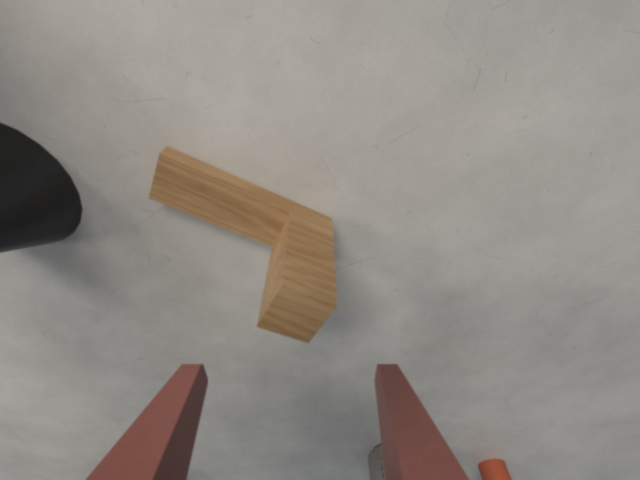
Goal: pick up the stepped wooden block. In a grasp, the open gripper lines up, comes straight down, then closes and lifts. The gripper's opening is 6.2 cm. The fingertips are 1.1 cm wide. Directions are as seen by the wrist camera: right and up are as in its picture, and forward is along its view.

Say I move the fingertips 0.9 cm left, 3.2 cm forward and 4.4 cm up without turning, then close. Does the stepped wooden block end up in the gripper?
Yes

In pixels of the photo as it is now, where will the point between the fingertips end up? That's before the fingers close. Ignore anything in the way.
[276, 247]
